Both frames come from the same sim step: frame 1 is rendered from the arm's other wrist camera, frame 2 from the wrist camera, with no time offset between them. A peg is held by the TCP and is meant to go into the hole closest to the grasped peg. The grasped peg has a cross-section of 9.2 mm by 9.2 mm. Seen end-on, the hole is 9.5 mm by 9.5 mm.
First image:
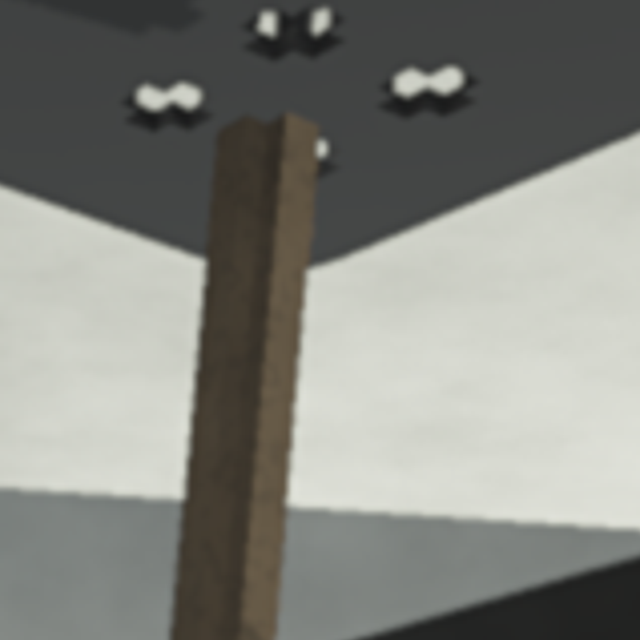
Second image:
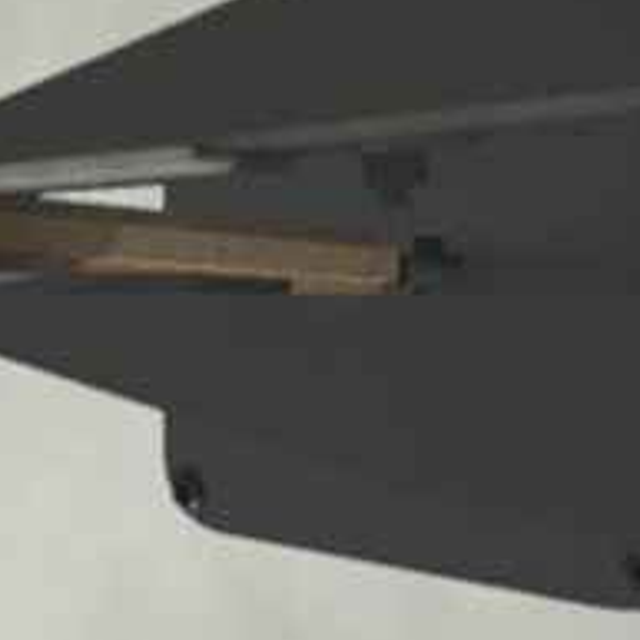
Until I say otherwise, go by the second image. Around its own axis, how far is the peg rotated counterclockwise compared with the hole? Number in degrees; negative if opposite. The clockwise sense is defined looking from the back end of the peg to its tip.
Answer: 0
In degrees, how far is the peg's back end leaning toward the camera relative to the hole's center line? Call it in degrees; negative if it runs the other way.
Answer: 0
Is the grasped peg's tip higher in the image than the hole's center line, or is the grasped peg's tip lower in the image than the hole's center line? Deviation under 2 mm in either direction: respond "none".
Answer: none
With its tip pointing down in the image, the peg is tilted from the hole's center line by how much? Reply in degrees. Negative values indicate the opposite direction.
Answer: 1
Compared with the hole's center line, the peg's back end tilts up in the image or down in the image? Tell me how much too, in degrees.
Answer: up, 1°
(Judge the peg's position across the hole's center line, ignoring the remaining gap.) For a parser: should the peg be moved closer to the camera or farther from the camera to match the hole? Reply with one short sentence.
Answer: It should be moved closer to the camera.
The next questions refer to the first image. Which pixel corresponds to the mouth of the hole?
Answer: (293, 33)
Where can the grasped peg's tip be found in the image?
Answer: (268, 138)
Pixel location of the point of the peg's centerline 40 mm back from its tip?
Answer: (231, 539)
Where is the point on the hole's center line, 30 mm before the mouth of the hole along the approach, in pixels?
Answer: (269, 332)
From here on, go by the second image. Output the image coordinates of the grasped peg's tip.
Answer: (364, 266)
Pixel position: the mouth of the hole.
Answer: (428, 269)
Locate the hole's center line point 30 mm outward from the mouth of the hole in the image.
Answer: (274, 258)
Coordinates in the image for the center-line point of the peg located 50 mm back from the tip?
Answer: (81, 242)
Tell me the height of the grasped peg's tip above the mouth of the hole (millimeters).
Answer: 9.6 mm
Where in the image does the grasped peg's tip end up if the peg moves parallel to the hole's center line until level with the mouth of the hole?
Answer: (411, 269)
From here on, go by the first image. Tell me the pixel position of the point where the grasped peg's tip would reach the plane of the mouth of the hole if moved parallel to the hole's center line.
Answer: (275, 44)
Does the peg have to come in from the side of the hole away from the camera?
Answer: Yes
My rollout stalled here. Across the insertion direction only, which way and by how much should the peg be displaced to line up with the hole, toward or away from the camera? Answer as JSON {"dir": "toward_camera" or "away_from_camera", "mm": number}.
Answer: {"dir": "toward_camera", "mm": 1.8}
